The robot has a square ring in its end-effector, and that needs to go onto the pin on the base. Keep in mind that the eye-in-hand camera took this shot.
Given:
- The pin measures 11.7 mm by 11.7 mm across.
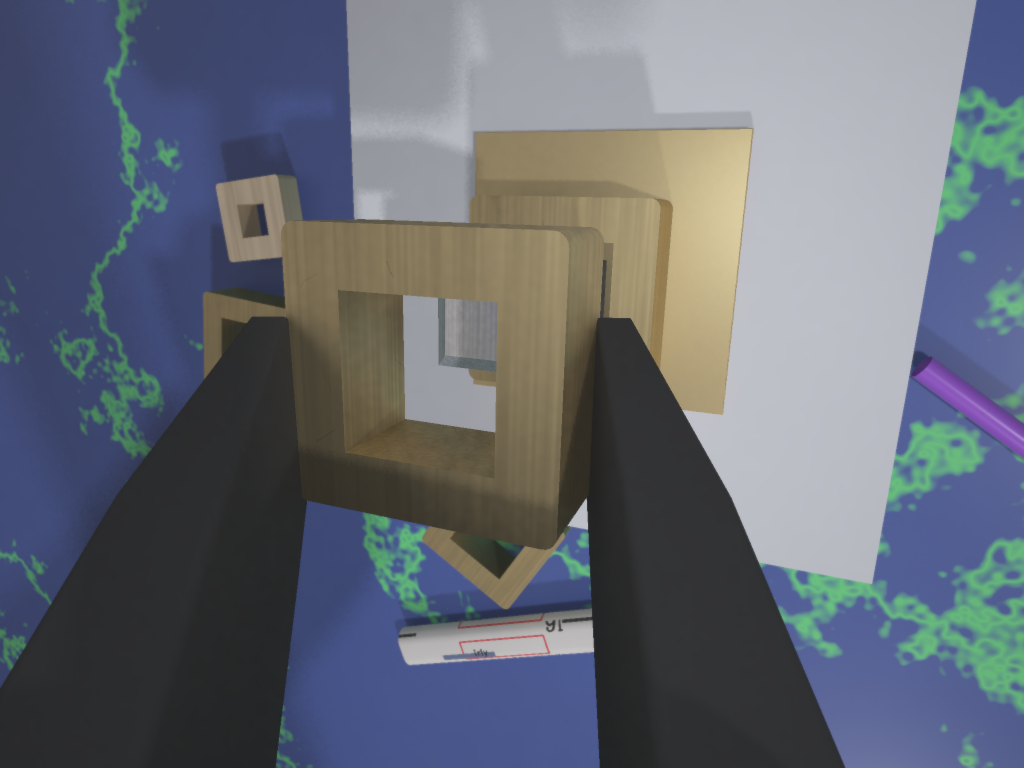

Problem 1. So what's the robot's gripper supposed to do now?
Shift the square ring 3 mm up in the image. Then guide it straight on.
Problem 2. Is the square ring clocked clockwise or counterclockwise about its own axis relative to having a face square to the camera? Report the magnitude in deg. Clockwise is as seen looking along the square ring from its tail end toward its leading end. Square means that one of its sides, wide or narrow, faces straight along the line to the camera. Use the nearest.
29° clockwise
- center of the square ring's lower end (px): [469, 357]
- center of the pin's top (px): [471, 329]
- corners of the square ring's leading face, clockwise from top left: [352, 218], [605, 227], [590, 501], [361, 460]
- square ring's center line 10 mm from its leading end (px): [433, 374]
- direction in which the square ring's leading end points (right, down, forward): [0.36, -0.23, 0.90]
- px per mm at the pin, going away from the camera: 6.9
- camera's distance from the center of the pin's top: 8.9 cm
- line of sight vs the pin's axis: 26°
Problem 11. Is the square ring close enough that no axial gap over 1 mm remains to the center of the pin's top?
yes
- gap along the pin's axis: 0 mm
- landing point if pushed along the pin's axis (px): [469, 357]
